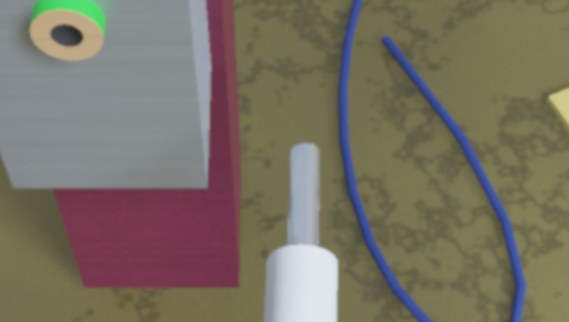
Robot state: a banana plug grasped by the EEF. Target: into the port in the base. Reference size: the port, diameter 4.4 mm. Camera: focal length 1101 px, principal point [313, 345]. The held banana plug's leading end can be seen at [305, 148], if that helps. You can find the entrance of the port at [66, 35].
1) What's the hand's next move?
Swing the banana plug's back end 2° right, pivoting on its leading end. Shift the banana plug 32.5 mm left and 4.6 mm closer to the camera. Then slide it straight in.
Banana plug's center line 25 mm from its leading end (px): [300, 311]
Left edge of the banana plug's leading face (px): [295, 147]
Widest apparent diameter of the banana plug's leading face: 20 px
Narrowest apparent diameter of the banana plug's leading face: 12 px
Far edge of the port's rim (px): [68, 46]
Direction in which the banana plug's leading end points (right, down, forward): [0.02, -0.90, 0.44]
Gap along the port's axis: 12.6 mm
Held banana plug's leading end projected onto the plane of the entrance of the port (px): [304, 76]
